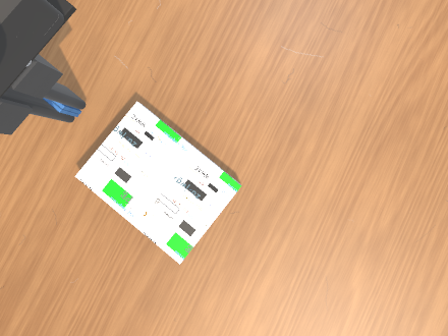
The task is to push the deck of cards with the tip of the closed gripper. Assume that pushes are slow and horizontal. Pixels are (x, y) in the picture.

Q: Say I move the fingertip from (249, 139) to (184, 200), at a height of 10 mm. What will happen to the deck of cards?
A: It slides, and turns clockwise by about 25° (seen from above).
